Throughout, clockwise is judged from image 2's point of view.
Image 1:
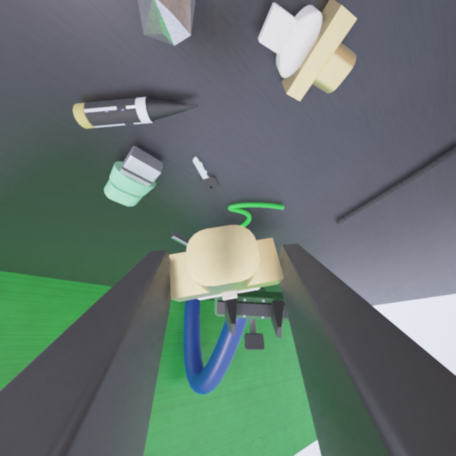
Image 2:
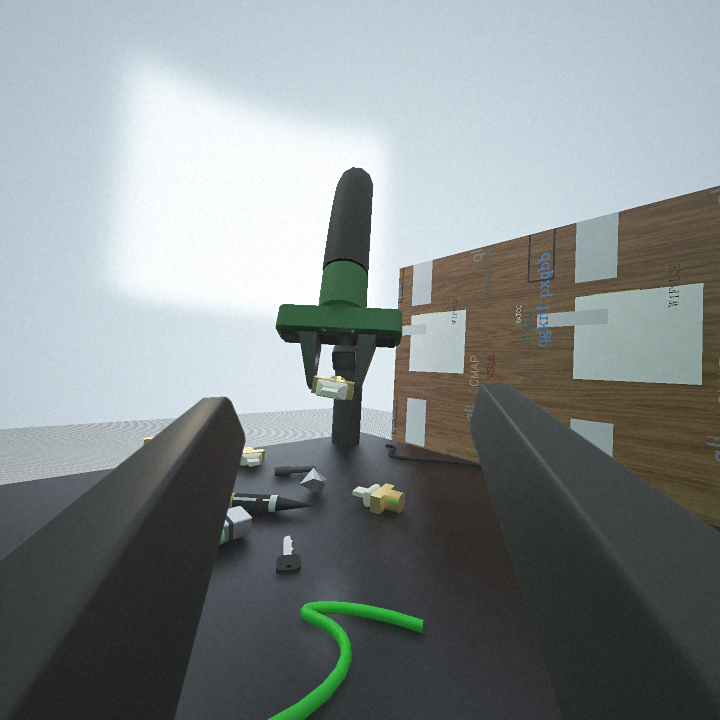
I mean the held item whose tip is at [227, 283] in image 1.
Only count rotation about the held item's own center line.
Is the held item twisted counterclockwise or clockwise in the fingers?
Clockwise
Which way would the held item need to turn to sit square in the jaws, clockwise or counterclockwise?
Counterclockwise
